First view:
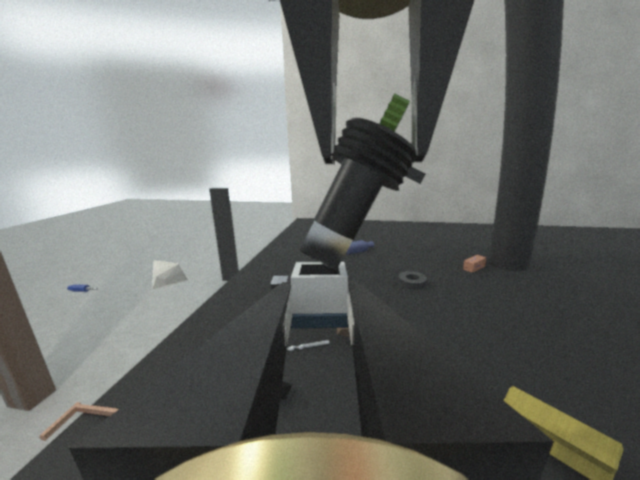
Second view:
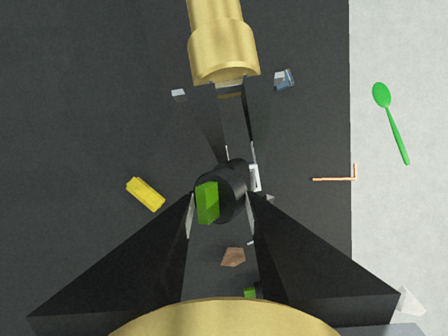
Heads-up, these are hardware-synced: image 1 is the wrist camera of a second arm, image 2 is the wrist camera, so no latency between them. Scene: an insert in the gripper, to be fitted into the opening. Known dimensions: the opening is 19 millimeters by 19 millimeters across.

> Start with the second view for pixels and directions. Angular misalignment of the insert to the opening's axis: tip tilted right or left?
Right
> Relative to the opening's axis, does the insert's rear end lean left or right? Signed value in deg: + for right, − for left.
-26.8
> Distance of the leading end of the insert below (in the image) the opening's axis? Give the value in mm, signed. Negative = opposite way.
-1.9
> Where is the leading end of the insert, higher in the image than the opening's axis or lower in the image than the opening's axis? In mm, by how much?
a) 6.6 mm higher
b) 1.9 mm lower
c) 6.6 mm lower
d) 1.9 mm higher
d
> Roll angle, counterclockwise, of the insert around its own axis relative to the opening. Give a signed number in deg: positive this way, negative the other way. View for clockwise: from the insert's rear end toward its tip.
-7.5
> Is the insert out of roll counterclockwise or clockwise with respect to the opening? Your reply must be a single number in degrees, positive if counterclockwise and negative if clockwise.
-7.5
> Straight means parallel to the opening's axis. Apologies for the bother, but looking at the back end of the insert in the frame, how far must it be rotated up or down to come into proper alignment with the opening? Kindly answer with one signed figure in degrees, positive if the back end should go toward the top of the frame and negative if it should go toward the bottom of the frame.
+6.4°
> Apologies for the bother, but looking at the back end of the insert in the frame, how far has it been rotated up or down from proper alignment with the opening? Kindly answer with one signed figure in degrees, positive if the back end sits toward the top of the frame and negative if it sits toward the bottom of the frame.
-6.4°
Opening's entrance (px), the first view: (319, 269)
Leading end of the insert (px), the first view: (320, 258)
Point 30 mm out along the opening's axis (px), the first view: (318, 206)
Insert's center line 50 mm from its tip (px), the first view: (370, 160)
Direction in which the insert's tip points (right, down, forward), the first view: [-0.45, 0.88, 0.14]
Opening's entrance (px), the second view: (246, 179)
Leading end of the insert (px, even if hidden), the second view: (246, 178)
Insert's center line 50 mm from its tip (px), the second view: (221, 194)
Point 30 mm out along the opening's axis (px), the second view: (250, 184)
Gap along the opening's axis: 6.1 mm
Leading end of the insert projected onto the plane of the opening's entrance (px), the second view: (245, 177)
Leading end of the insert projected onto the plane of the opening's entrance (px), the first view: (320, 270)
